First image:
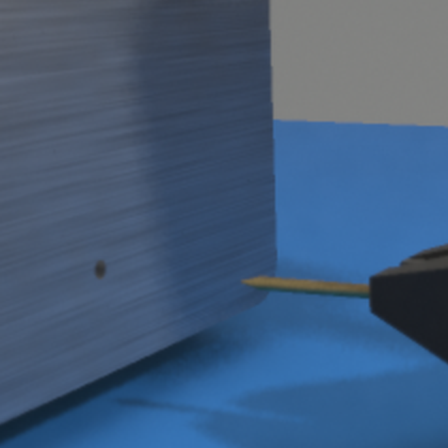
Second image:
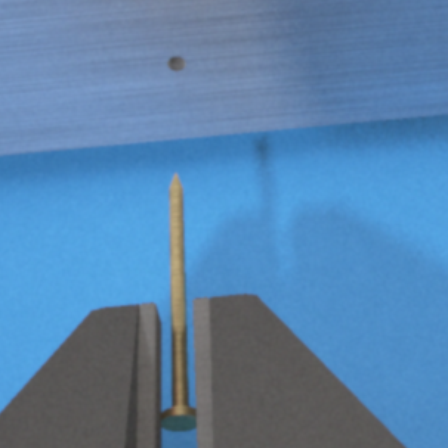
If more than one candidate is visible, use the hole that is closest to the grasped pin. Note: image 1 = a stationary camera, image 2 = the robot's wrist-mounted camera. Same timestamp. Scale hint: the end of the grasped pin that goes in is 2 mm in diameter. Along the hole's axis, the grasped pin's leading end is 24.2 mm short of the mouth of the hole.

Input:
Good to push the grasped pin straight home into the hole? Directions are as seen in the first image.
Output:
Yes. It's lined up and straight, so slide it straight in.
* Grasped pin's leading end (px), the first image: (241, 281)
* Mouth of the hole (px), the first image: (100, 269)
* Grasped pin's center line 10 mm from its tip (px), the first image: (304, 286)
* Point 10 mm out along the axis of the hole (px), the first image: (158, 274)
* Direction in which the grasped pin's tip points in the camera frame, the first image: [-0.93, -0.07, 0.36]
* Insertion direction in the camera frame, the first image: [-0.93, -0.08, 0.36]
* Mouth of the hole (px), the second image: (176, 63)
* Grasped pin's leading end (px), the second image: (175, 174)
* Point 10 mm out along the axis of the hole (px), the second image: (177, 106)
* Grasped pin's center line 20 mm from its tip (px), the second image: (178, 292)
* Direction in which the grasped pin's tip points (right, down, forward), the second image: [-0.09, -0.78, 0.62]
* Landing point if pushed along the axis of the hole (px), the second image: (174, 63)
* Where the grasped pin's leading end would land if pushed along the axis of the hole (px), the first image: (98, 269)
